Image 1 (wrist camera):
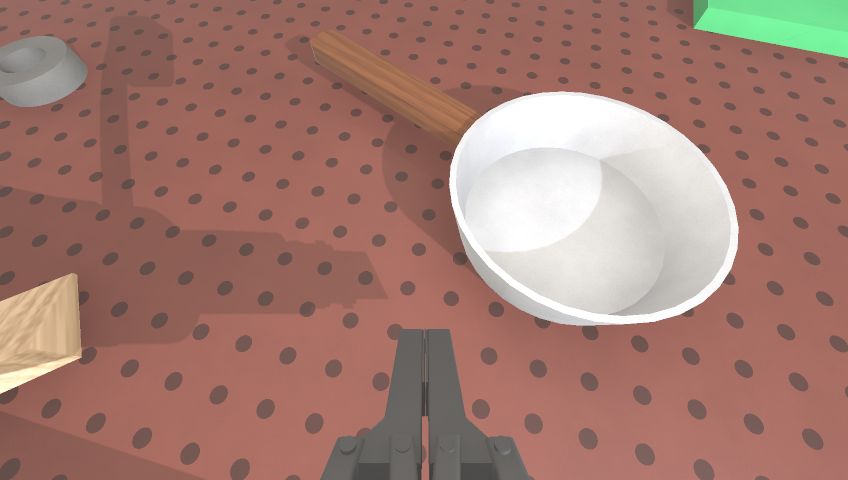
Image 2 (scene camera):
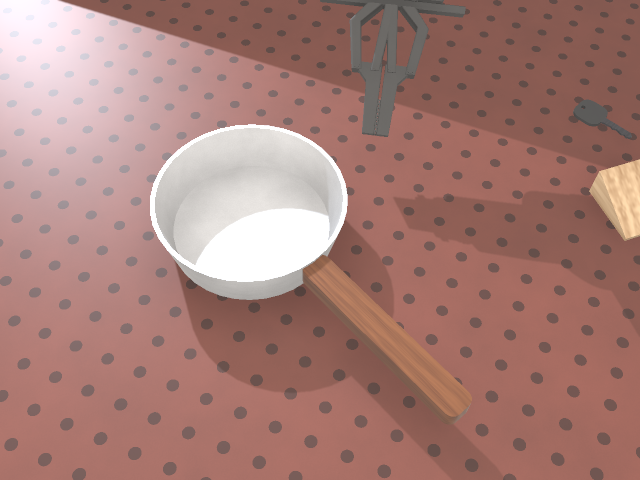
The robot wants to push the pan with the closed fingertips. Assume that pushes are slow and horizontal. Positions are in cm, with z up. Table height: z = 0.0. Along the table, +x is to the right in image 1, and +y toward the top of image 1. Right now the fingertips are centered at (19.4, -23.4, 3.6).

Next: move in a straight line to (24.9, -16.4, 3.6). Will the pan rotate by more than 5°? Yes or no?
No

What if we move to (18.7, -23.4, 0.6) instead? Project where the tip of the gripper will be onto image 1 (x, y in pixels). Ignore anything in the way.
(412, 356)
